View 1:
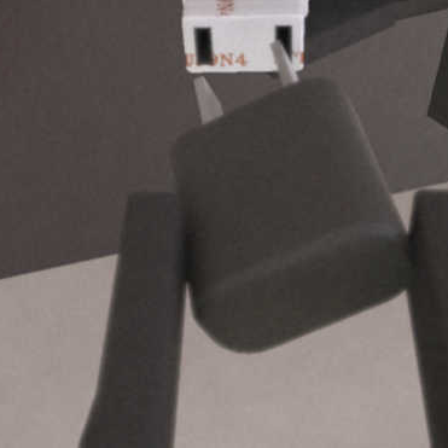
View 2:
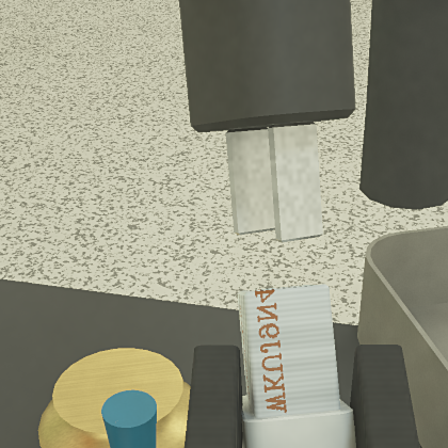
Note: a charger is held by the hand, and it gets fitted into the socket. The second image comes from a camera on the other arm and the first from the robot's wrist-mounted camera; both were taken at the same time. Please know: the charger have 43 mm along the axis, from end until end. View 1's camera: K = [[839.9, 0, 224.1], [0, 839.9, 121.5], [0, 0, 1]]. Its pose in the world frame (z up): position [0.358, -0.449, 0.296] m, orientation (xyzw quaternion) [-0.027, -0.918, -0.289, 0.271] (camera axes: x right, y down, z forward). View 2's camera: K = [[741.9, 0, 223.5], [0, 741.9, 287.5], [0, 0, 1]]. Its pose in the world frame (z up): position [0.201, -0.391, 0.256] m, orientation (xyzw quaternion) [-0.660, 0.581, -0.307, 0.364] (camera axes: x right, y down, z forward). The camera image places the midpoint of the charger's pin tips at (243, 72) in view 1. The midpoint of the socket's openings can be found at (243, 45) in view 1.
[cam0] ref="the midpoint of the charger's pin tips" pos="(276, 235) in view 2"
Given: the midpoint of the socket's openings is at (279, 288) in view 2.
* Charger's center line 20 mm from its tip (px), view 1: (269, 162)
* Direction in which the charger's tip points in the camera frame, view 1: [-0.16, -0.65, 0.74]
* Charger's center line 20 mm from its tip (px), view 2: (265, 87)
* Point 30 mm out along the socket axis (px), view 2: (258, 73)
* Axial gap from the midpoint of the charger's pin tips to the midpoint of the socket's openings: 7.3 mm
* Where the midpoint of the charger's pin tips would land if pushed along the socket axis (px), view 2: (281, 287)
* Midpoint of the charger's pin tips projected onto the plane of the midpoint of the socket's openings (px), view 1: (244, 44)
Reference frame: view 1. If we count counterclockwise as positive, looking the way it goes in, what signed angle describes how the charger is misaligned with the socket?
22°
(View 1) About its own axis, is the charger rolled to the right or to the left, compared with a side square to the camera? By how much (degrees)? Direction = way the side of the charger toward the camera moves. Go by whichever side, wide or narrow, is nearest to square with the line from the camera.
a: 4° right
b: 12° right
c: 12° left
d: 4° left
c
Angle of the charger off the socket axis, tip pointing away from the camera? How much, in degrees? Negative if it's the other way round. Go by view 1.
1
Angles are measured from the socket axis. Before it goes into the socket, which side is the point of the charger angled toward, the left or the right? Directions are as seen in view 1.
It's angled toward the left.
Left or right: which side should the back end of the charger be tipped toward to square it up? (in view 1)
Left
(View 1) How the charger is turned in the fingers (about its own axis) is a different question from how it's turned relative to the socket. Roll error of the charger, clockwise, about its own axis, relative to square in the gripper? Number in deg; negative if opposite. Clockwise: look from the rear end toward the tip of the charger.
-22
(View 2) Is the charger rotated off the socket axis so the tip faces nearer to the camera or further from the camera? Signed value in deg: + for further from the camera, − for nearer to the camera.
11
